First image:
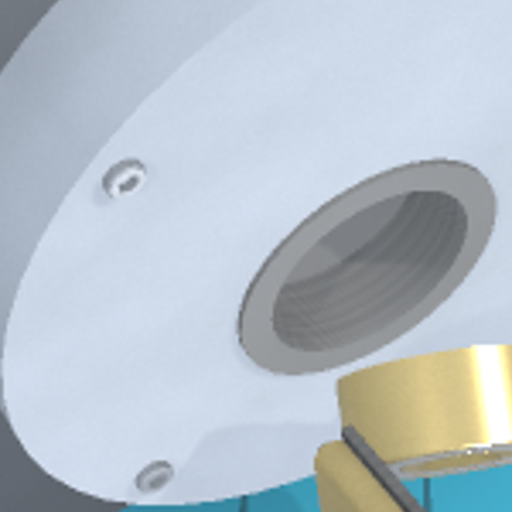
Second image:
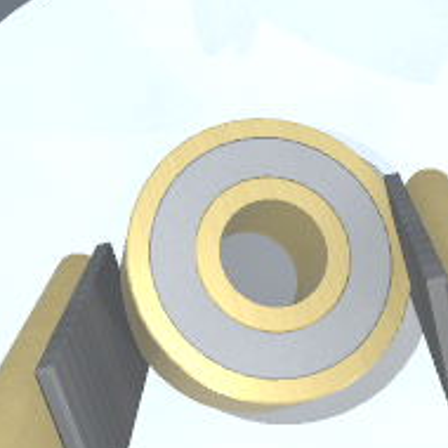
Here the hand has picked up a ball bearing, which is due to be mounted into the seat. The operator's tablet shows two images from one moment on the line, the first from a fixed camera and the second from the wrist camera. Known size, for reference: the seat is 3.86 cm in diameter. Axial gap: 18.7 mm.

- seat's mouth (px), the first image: (370, 272)
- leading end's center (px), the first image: (445, 367)
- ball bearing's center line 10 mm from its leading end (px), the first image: (454, 425)
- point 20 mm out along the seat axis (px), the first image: (432, 357)
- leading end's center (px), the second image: (249, 279)
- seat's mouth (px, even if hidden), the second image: (284, 285)
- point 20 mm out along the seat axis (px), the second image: (286, 326)
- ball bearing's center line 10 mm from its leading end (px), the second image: (263, 263)
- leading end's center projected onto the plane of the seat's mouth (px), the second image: (252, 247)
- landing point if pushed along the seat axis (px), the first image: (388, 289)
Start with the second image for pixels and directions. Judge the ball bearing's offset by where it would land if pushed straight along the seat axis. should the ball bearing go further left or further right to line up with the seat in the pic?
further right
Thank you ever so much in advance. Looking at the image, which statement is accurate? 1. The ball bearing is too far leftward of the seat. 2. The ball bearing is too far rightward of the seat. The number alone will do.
1
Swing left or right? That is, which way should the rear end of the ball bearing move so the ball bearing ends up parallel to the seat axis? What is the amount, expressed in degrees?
left, 12°
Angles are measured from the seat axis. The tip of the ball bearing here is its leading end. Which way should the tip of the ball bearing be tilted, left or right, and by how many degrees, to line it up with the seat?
Right, 12 degrees
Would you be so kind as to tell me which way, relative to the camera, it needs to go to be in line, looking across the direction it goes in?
Away from the camera
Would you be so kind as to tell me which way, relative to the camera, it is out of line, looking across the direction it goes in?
Toward the camera
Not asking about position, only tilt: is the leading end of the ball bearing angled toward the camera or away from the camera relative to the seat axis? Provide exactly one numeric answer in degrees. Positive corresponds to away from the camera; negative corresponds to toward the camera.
30
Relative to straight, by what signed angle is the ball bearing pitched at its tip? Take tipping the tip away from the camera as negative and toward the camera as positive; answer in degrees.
-30°
